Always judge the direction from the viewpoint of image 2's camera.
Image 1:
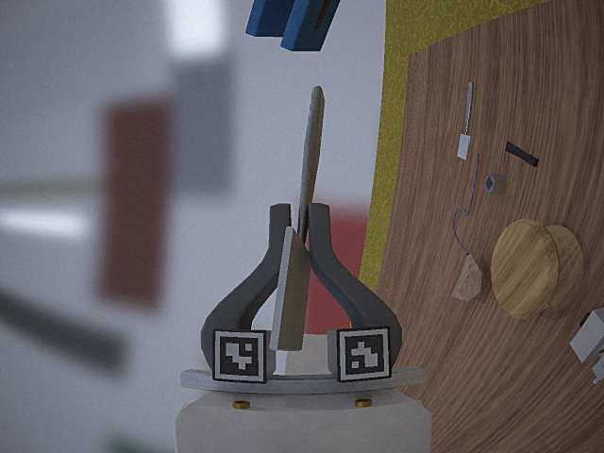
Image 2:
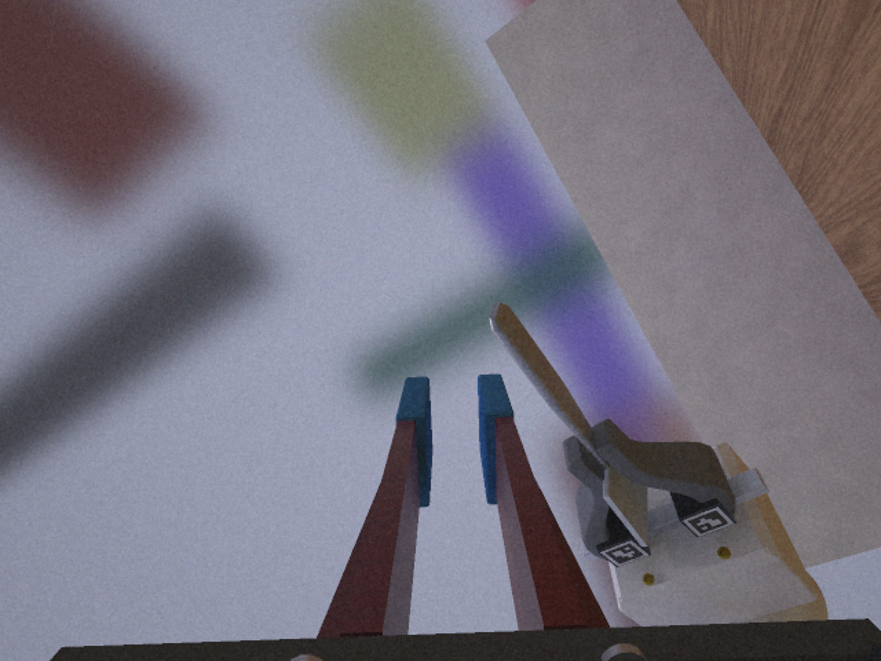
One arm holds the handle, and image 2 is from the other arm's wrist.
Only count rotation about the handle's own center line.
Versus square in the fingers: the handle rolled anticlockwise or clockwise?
clockwise
